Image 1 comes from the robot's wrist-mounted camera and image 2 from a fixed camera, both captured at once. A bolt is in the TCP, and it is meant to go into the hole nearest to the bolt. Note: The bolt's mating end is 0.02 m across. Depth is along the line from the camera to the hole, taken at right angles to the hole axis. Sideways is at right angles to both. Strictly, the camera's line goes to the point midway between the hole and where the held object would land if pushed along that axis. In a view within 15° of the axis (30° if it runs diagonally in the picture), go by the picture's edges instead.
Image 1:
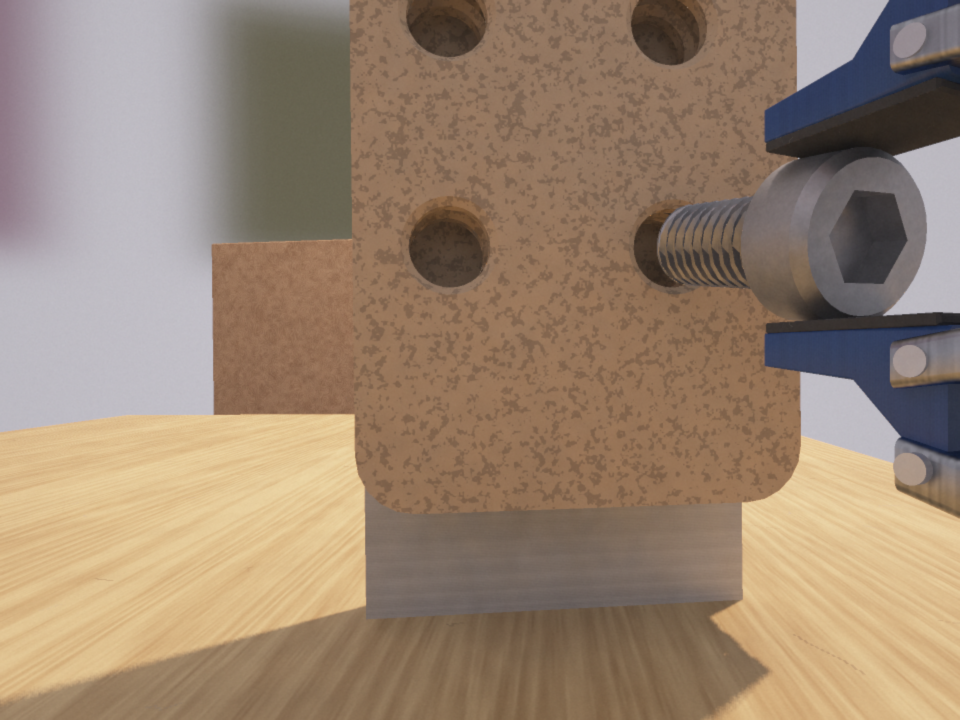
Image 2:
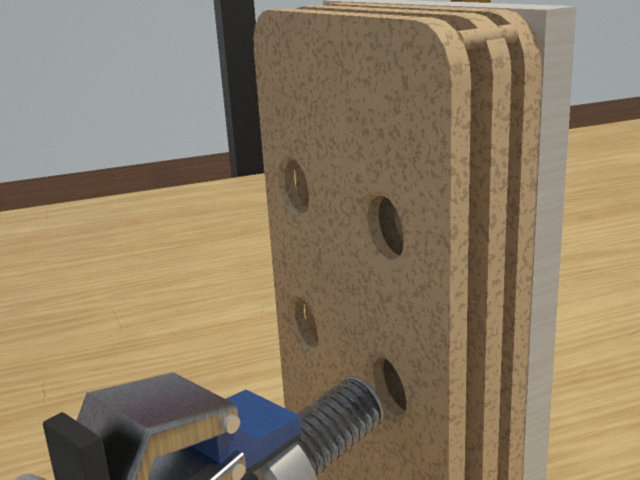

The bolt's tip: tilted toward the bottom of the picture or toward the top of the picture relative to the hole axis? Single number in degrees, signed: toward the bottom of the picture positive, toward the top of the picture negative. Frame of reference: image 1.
-13
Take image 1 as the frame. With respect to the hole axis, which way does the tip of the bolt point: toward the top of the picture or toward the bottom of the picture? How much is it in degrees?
13° up
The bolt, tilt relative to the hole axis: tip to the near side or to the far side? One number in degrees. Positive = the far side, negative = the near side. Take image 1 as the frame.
-8
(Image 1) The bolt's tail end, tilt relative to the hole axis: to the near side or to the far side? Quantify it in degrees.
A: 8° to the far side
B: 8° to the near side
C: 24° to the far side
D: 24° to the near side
A
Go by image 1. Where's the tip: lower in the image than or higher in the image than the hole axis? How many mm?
1 mm lower
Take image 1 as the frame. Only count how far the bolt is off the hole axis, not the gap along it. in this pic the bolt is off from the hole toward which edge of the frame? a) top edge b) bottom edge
b
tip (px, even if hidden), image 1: (689, 245)
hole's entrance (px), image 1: (674, 246)
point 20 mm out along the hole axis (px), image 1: (710, 231)
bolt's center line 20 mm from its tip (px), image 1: (746, 243)
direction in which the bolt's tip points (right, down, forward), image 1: [-0.31, -0.14, 0.94]
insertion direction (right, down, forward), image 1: [-0.10, 0.00, 0.99]
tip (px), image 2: (364, 399)
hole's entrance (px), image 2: (385, 388)
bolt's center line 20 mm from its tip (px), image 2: (322, 432)
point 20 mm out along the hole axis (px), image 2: (335, 407)
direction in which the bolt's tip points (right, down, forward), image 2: [0.72, -0.42, 0.56]
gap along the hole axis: 9 mm
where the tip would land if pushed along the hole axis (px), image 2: (385, 391)
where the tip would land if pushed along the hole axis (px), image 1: (675, 251)
